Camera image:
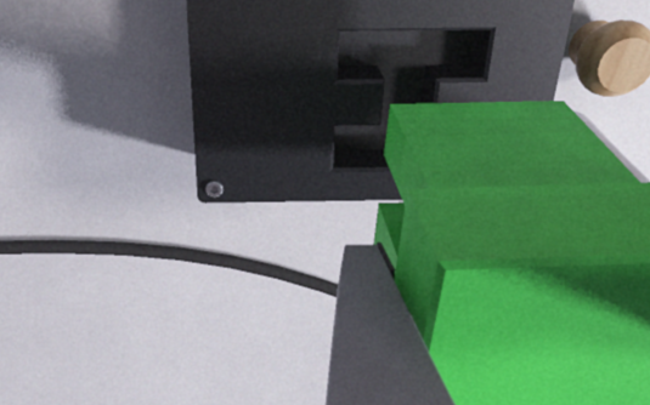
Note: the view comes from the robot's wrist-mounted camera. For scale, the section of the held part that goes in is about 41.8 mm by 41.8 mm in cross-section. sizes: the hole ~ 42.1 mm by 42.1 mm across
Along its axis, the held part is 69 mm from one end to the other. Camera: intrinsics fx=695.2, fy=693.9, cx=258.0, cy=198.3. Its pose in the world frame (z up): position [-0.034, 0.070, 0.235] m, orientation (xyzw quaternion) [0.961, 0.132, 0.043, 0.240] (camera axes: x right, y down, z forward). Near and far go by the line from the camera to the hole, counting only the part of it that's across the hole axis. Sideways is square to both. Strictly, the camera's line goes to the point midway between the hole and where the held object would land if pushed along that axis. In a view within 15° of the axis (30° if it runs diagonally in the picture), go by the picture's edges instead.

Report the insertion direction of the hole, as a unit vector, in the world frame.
[0.00, 0.00, -1.00]
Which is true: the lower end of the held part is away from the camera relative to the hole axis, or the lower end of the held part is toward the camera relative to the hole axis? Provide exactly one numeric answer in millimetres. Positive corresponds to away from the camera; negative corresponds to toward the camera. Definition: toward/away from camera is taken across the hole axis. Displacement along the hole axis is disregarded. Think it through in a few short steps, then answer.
Leading end at (462, 176), hole at (408, 103)
Gap along the axis ≈ 33.1 mm
Pushed straight in, it lands at (431, 127)
Its miss has a component of 32.0 px away from the camera
Scale that way ≈ 3.08 px/mm
Offset = 32.0 / 3.08 = 10.4 mm
=> 10.4
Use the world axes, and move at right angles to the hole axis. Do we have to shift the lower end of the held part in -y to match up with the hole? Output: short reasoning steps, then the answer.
Move right ≈ -2.0 mm, along [0.64, 0.77, 0.00]
Move away from the camera ≈ -10.4 mm, along [0.77, -0.64, 0.00]
y: -2.0 × 0.77 + -10.4 × -0.64 = 5.1 mm
=> no
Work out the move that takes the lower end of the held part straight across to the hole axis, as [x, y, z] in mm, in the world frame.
[-9.2, 5.1, 0.0]
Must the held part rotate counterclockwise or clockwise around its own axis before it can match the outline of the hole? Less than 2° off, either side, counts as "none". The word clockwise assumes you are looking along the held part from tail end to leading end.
none
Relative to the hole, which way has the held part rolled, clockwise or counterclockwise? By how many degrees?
0°
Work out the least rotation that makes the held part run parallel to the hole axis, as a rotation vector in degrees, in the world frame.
[-5, -4, 0]
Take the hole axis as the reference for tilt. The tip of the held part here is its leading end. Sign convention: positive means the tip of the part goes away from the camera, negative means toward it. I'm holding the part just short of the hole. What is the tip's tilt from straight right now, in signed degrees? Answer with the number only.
-6
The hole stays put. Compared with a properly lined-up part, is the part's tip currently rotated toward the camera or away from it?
The tip is rotated 6° toward the camera.
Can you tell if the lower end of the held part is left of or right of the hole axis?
right
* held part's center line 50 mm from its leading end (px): (539, 314)
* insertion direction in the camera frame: [-0.02, -0.47, 0.88]
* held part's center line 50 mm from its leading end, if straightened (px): (535, 293)
